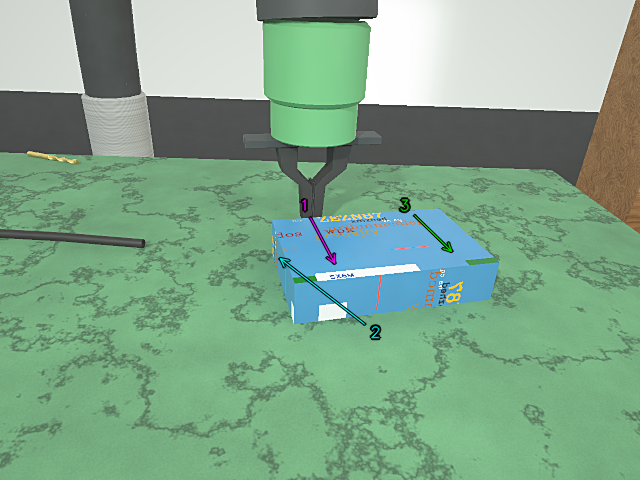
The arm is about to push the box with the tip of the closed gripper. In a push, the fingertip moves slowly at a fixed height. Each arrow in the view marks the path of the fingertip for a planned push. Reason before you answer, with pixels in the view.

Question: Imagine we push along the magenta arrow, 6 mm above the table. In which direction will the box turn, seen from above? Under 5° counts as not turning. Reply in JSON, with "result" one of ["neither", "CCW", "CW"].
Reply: Center of mass: (376, 258)
Path: (310, 217) to (334, 262)
Looking along the push, its line passes 25 mm right of the center of mass.
Pushing on the right turns it counterclockwise.
Answer: {"result": "CCW"}
